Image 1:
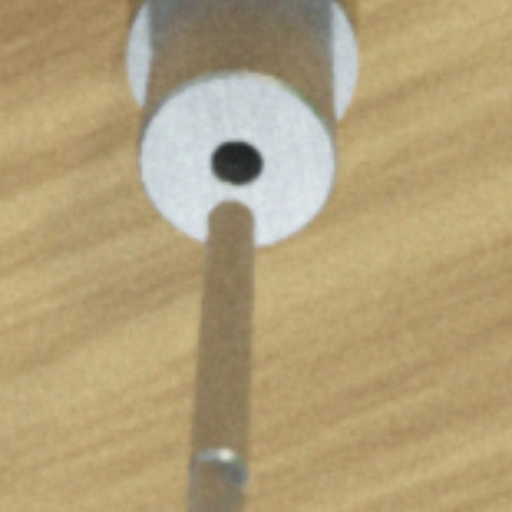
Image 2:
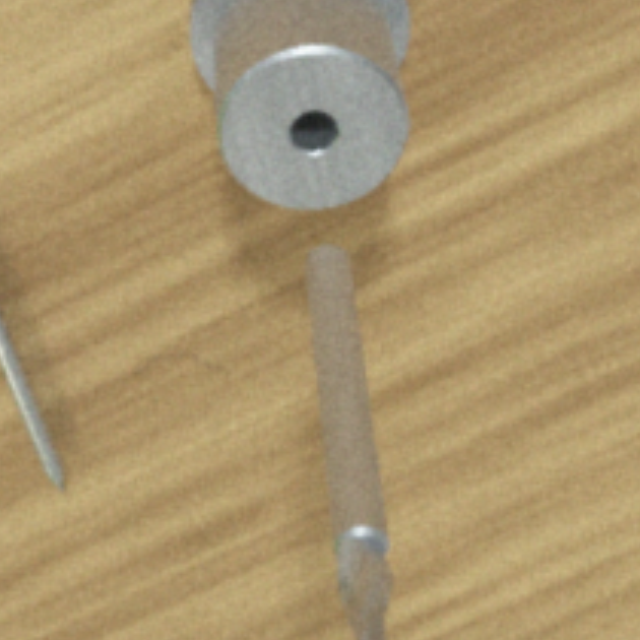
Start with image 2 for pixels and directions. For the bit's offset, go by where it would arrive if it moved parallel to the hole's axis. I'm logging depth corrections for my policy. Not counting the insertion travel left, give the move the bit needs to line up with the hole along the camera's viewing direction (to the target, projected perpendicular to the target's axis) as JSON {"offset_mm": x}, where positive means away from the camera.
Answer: {"offset_mm": -3.1}
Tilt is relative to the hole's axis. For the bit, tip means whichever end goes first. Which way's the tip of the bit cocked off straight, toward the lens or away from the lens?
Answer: Toward
